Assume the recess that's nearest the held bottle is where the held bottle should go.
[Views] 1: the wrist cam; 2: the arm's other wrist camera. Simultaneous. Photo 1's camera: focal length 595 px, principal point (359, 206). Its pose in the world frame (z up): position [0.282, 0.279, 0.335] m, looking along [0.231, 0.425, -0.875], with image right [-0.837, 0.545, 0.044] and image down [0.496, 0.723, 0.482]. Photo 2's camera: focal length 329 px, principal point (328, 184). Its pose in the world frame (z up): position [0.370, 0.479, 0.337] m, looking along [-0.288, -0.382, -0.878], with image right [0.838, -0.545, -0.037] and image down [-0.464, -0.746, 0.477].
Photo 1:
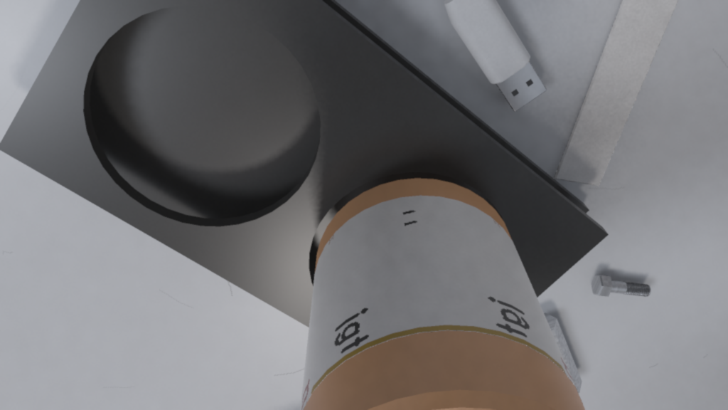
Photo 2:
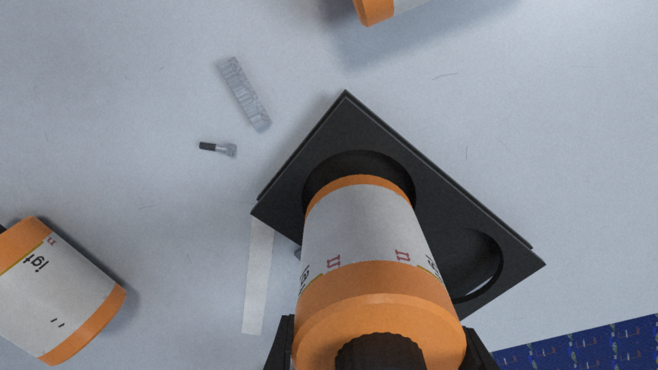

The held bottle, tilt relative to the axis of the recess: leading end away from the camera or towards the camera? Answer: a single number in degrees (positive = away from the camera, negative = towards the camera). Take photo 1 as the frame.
0.7

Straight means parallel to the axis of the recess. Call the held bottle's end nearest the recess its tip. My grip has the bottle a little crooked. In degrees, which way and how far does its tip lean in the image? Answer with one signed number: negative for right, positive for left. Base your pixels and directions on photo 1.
-2.2°

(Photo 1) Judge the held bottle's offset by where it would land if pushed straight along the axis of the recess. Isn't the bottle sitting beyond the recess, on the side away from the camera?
No

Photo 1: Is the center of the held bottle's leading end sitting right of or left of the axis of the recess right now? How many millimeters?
right, 1.3 mm

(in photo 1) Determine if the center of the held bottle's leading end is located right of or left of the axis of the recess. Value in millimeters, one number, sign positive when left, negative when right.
-1.3
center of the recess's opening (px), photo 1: (409, 263)
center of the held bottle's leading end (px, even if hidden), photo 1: (413, 263)
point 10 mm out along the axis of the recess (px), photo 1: (413, 280)
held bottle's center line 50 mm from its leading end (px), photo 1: (431, 378)
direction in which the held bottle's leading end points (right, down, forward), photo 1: [0.00, -0.48, 0.88]
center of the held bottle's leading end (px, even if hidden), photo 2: (358, 220)
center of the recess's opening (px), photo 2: (358, 202)
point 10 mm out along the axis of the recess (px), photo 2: (359, 211)
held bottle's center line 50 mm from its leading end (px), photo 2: (367, 284)
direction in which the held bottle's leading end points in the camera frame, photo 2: [0.00, -0.48, 0.88]
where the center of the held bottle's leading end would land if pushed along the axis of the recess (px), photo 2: (358, 211)
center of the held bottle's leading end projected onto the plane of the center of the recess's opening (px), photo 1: (410, 247)

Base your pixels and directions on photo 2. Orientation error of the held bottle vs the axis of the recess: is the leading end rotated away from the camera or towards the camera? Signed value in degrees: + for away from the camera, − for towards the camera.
-0.4
